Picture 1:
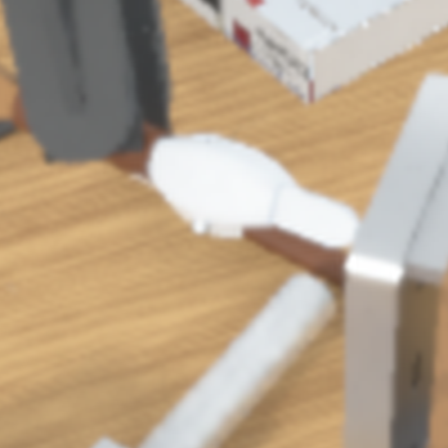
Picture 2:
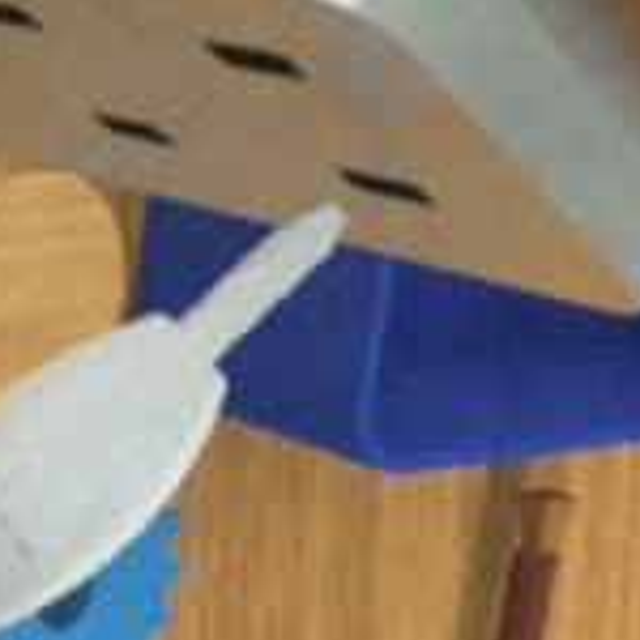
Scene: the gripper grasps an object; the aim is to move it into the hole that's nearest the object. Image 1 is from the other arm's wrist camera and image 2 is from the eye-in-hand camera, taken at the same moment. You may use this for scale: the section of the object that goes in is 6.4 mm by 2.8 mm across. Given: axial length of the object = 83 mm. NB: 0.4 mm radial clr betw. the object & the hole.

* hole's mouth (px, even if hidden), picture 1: [374, 259]
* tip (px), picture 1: [356, 232]
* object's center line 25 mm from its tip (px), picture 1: [231, 184]
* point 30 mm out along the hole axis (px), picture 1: [191, 216]
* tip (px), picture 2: [330, 214]
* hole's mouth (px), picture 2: [385, 187]
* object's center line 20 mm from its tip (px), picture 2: [124, 408]
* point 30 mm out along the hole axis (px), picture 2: [192, 569]
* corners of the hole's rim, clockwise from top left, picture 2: [330, 165], [416, 185], [441, 209], [355, 189]
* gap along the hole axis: 4.3 mm
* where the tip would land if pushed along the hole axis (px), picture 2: [357, 159]
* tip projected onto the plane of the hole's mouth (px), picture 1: [383, 238]
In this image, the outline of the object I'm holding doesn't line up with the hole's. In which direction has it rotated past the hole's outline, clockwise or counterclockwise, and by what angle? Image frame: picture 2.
Counterclockwise, 37.6°.
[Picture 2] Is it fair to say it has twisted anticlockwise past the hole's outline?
Yes
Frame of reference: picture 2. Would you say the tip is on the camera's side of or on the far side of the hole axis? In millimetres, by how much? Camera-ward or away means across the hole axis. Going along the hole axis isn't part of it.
camera's side, 3.4 mm
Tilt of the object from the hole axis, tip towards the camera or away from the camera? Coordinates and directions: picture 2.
away
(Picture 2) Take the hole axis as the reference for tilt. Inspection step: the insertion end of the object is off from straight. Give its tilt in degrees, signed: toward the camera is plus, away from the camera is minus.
-8.9°
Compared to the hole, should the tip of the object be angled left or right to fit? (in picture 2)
Left.
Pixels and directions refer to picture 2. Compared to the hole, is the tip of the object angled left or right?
Right.
